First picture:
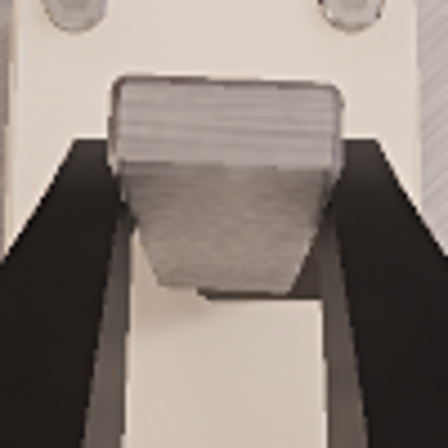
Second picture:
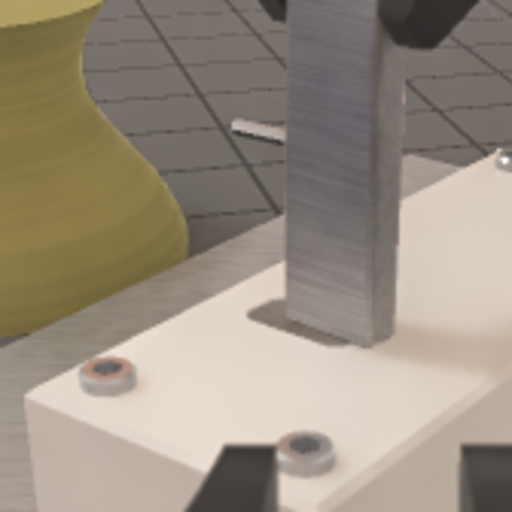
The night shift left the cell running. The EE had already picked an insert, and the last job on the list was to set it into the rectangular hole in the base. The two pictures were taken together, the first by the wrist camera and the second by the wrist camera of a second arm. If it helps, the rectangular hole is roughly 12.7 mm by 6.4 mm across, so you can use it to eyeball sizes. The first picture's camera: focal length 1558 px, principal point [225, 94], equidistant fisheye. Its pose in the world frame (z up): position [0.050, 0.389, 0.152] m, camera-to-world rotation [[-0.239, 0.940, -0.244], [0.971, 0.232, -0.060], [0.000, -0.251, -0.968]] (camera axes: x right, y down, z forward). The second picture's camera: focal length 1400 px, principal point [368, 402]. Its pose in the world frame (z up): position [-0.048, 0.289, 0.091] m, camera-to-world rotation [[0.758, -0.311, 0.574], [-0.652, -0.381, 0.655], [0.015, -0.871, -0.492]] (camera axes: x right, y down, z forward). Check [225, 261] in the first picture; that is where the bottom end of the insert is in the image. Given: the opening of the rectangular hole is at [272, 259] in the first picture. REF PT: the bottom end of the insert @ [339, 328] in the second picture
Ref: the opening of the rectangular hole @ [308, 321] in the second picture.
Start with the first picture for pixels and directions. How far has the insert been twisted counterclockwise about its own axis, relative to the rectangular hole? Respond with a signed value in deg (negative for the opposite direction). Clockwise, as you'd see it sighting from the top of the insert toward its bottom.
-2
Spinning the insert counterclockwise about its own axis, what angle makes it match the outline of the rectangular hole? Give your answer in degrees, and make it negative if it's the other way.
2
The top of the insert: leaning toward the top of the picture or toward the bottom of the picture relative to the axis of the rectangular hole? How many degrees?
1 deg down
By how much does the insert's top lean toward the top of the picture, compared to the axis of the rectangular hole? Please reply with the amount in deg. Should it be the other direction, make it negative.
-1
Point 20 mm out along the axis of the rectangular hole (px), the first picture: [281, 216]
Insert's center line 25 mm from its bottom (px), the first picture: [225, 213]
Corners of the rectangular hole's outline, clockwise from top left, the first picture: [193, 220], [351, 220], [352, 298], [193, 299]
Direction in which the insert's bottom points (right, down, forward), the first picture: [0.00, 0.23, 0.97]
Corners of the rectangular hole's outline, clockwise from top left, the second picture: [239, 315], [279, 294], [377, 326], [340, 349]
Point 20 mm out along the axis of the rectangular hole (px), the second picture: [307, 130]
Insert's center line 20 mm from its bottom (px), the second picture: [343, 135]
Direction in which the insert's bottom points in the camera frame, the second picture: [-0.03, 0.88, 0.47]
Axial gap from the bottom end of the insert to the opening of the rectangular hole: 0 mm
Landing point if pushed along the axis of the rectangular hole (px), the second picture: [339, 330]
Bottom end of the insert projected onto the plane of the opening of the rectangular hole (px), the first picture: [225, 261]
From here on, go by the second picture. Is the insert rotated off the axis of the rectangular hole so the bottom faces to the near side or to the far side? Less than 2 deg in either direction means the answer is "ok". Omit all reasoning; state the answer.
ok
